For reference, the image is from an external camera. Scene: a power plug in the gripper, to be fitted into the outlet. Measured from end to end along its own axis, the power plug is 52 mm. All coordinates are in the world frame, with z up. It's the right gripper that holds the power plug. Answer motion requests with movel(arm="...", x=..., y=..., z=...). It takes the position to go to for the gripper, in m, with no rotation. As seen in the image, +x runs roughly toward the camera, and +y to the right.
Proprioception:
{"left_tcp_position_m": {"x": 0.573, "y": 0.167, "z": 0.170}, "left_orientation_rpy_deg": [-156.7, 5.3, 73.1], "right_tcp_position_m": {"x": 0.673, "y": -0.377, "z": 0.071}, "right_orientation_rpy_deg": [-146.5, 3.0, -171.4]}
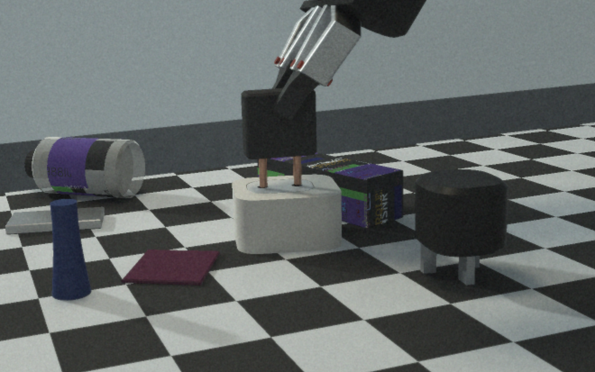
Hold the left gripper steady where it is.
movel(arm="left", x=0.573, y=0.167, z=0.170)
